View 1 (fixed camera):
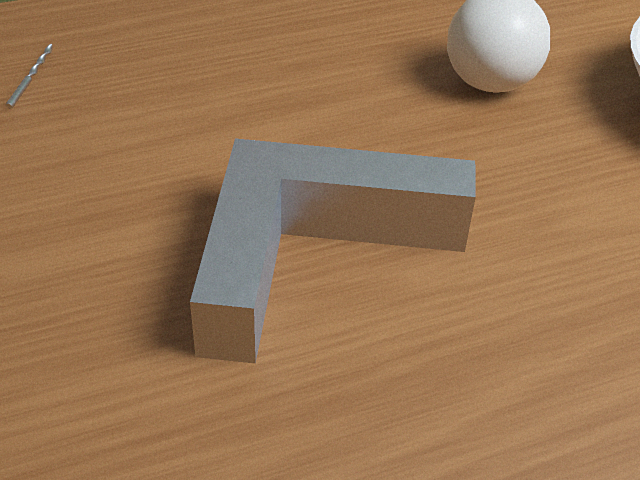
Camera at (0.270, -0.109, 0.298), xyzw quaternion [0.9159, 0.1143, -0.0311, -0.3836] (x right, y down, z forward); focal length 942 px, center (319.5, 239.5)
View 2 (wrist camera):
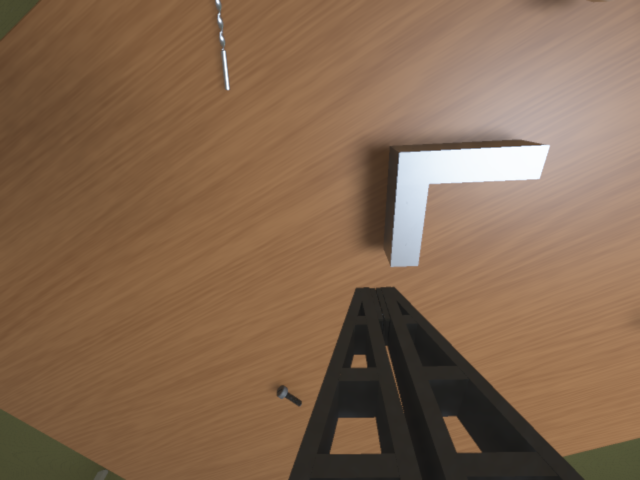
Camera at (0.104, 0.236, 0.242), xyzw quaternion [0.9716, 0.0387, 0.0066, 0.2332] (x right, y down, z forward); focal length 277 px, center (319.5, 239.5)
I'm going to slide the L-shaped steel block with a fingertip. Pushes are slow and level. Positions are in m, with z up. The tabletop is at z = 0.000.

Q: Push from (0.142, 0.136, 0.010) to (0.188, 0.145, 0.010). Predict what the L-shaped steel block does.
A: It slides, and turns counterclockwise by about 15° (seen from above).
